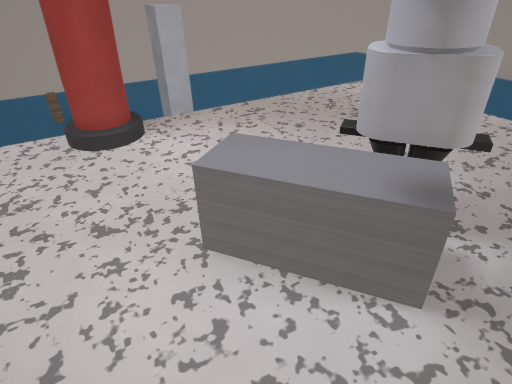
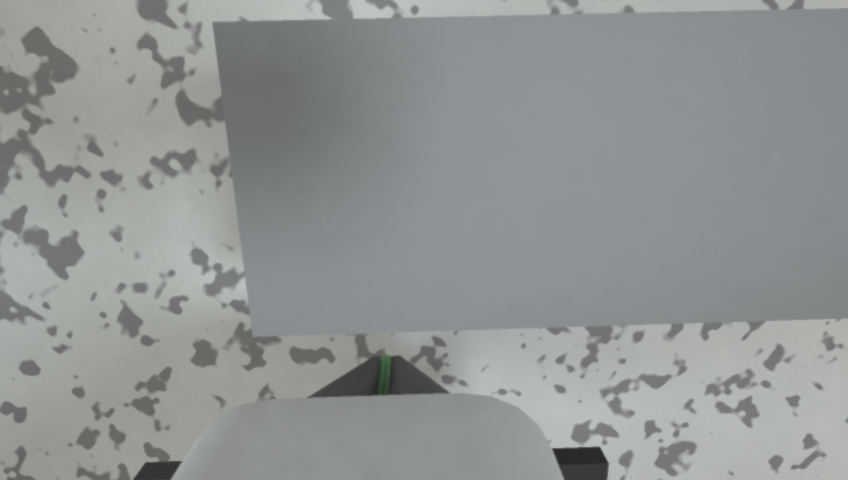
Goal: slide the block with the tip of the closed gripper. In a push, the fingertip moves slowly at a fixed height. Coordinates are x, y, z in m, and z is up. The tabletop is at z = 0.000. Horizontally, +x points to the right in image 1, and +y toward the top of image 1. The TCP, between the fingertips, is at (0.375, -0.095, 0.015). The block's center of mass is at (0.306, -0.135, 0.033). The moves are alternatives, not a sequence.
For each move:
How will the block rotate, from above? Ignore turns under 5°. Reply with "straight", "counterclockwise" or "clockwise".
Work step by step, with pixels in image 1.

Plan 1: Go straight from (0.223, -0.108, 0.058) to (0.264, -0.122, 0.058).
Center of mass: (314, 209)
Path: (188, 157) to (248, 165)
Looking along the push, its line passes 0.001 m right of the center of mass.
That leaves almost no lever to turn it.
Answer: straight

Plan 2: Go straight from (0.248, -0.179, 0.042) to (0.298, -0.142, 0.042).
Center of mass: (314, 209)
Path: (216, 245) to (305, 203)
Looking along the push, its line passes 0.001 m right of the center of mass.
That leaves almost no lever to turn it.
Answer: straight

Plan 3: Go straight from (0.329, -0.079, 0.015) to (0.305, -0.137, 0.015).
Center of mass: (314, 209)
Path: (331, 187) to (311, 233)
The line of the push goes through the center of mass.
That leaves almost no lever to turn it.
Answer: straight
